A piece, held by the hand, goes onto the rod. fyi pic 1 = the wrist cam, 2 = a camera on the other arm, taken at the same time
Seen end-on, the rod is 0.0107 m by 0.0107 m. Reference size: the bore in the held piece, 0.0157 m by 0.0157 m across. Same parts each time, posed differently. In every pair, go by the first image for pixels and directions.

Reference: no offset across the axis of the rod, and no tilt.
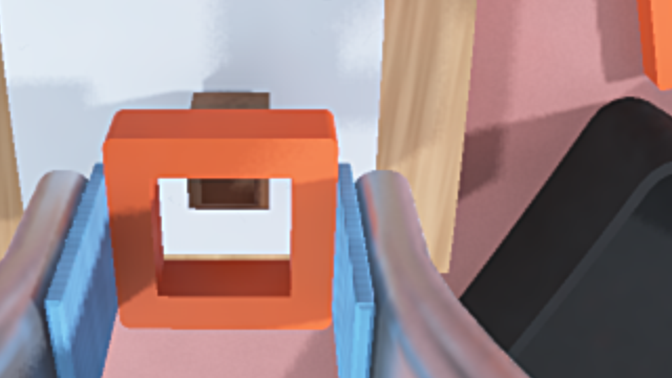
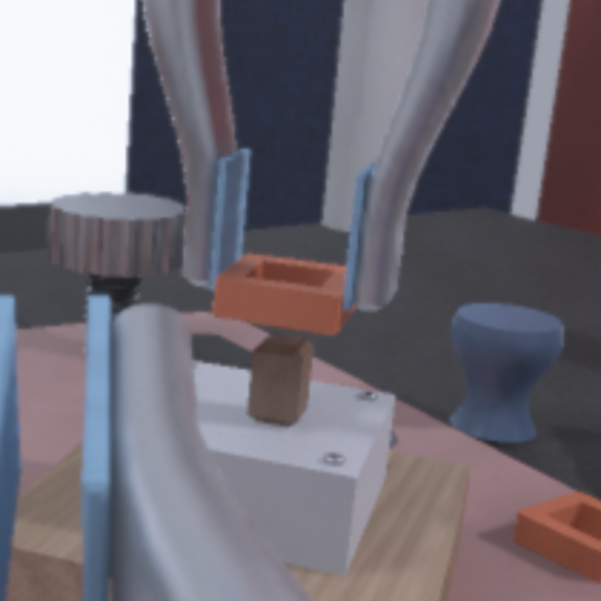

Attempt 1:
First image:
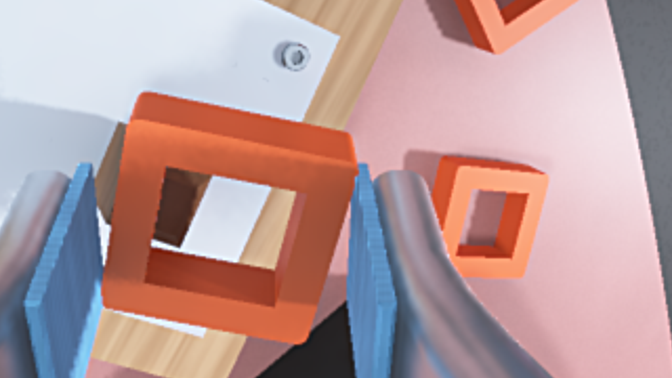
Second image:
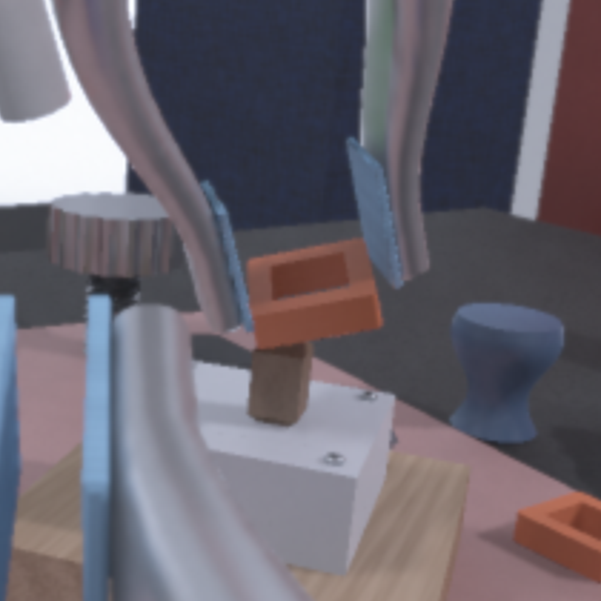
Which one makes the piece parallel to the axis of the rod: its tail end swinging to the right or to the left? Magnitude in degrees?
18.6° right
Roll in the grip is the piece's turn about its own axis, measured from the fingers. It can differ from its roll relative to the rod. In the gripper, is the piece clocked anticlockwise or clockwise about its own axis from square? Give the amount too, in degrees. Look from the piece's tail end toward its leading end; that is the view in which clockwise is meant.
12.7° clockwise
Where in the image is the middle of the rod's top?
(162, 204)
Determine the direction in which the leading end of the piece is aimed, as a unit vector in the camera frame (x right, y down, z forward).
[0.00, -0.47, 0.88]
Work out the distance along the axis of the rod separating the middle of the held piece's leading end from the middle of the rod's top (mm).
6.3

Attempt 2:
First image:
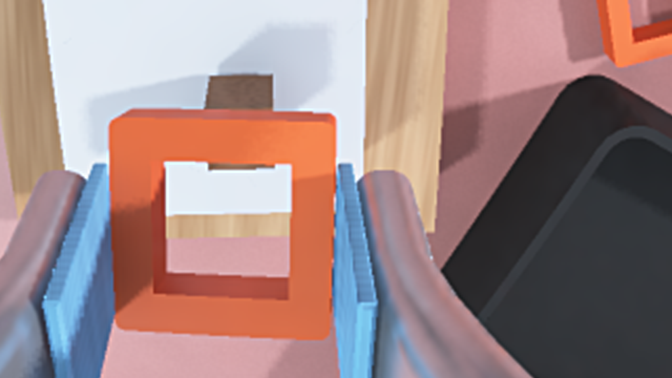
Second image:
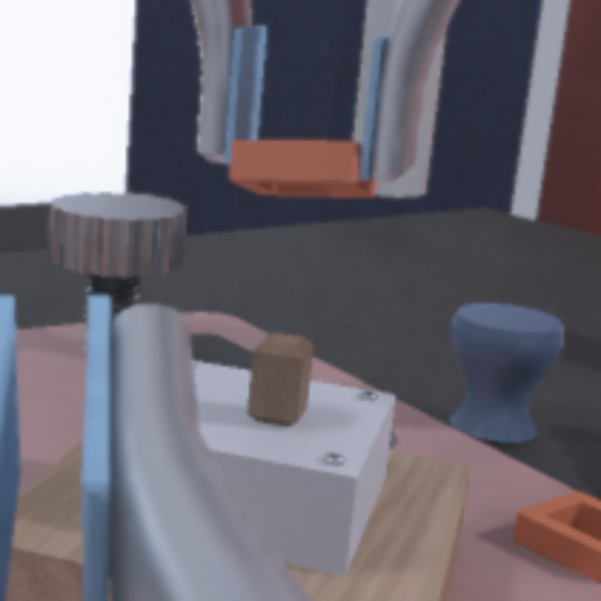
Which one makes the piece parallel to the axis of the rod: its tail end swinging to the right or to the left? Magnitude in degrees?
6.4° right
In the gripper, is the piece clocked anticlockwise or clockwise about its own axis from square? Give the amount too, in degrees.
0.7° clockwise
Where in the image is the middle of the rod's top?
(239, 145)
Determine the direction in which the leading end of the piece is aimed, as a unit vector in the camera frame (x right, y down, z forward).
[0.09, -0.21, 0.97]
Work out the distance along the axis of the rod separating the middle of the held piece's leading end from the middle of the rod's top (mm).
31.0

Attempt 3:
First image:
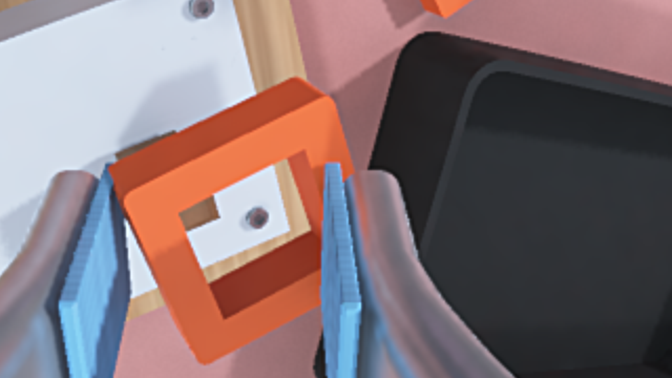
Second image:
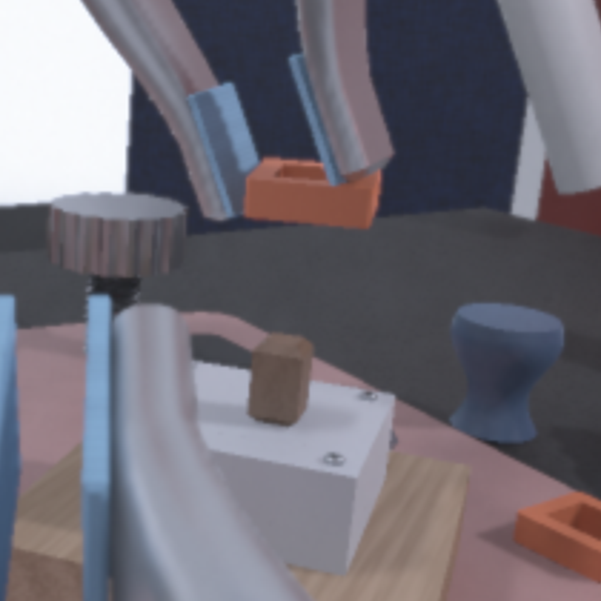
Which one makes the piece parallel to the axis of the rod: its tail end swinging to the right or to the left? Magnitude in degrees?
0.1° right
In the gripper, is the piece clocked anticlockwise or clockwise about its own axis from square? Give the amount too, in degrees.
18.2° anticlockwise
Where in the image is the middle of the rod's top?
(184, 206)
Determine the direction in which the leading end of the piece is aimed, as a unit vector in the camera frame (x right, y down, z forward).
[-0.40, -0.38, 0.84]
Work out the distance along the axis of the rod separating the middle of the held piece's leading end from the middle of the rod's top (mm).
25.7
